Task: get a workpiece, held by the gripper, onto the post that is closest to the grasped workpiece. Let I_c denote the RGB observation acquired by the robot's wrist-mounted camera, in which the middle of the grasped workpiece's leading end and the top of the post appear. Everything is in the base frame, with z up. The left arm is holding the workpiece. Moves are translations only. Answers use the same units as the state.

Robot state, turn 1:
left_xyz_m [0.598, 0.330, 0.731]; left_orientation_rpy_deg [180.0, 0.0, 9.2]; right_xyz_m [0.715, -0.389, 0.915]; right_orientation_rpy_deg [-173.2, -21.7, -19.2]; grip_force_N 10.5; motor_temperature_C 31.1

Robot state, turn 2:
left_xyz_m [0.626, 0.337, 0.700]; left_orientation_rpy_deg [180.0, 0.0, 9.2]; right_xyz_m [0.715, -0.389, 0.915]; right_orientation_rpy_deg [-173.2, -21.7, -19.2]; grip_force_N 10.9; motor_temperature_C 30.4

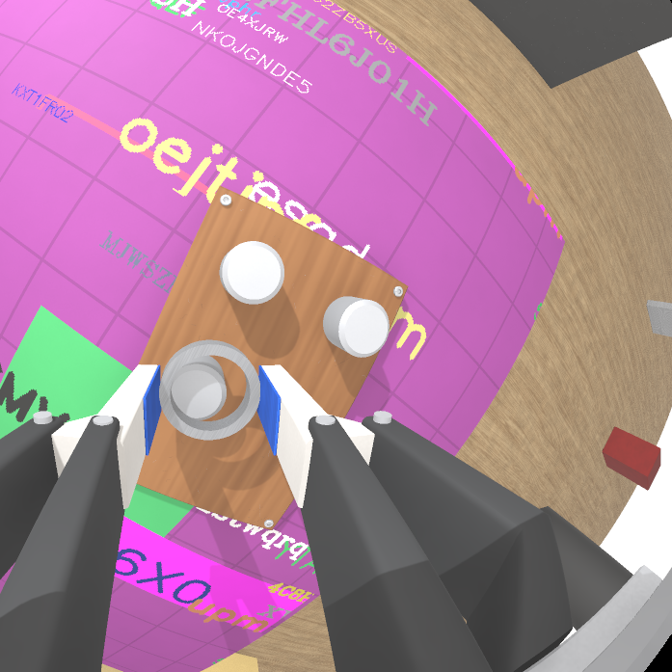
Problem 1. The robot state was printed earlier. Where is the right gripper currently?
[0.715, -0.389, 0.915]
